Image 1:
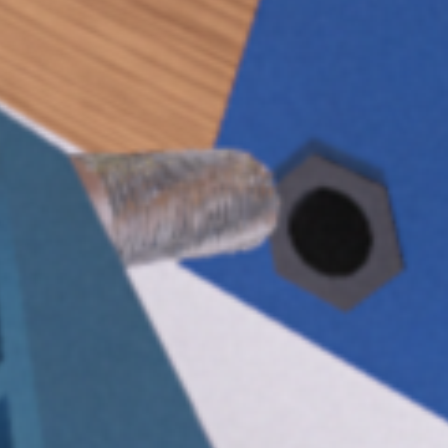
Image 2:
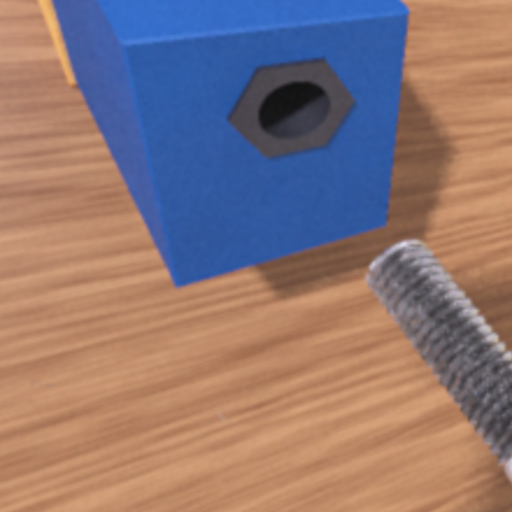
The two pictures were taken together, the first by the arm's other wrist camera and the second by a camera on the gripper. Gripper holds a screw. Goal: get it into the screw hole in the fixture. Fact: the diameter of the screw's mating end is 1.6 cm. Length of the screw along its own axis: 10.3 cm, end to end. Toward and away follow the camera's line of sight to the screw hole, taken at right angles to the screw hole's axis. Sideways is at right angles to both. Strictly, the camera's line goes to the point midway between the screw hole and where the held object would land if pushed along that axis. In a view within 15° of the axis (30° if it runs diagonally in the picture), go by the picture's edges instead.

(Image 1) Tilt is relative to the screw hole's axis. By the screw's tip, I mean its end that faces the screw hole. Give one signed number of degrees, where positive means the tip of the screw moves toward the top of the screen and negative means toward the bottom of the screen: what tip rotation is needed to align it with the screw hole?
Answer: 5
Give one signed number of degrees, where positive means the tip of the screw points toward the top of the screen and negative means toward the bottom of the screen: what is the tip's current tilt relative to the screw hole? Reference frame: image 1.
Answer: -5
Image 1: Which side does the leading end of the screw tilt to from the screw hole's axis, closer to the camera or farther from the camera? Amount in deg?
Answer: 1° closer
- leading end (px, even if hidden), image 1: (237, 198)
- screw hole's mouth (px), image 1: (329, 232)
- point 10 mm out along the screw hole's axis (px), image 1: (311, 240)
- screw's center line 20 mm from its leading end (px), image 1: (178, 203)
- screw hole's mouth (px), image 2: (295, 110)
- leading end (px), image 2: (396, 262)
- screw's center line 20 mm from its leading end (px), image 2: (446, 328)
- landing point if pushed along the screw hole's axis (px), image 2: (314, 140)
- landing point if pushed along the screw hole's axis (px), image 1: (323, 170)
